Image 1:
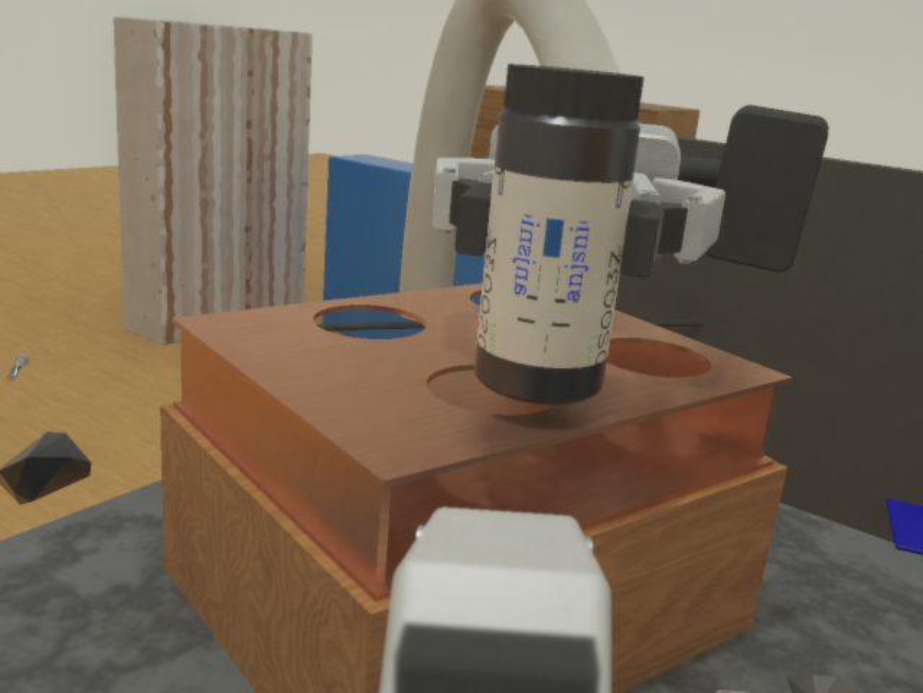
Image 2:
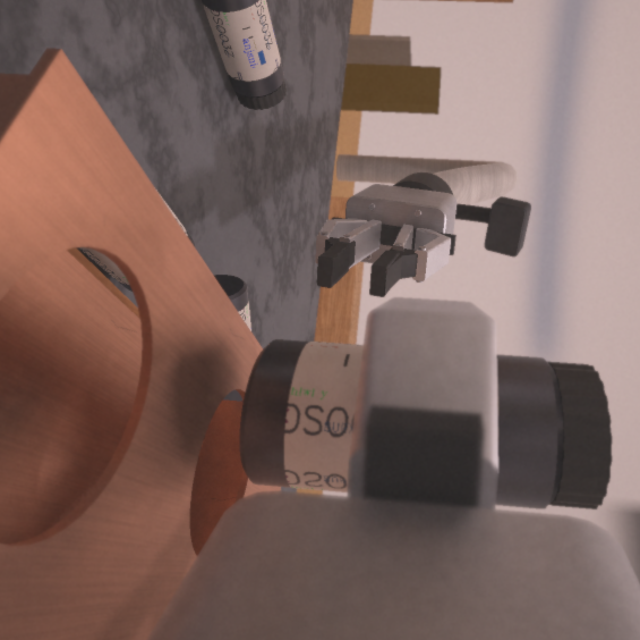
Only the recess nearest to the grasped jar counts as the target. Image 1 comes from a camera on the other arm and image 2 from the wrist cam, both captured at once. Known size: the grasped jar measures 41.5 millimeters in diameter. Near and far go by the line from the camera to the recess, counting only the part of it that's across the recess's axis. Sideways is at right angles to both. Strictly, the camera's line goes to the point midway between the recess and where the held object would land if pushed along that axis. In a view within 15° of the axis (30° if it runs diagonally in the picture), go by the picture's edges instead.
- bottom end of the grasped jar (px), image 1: (537, 382)
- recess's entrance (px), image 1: (493, 388)
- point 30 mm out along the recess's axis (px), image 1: (502, 302)
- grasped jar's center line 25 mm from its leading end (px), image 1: (546, 308)
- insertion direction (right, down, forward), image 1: [-0.09, 0.94, 0.32]
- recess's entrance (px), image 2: (226, 470)
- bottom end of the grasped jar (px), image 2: (262, 408)
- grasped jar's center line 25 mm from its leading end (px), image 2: (344, 414)
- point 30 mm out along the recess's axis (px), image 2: (328, 478)
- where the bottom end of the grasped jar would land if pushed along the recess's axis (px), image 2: (237, 406)
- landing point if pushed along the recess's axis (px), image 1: (535, 404)
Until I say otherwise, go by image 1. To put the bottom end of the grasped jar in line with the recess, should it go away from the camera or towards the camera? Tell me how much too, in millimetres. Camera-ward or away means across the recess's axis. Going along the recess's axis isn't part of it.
10.5 mm away
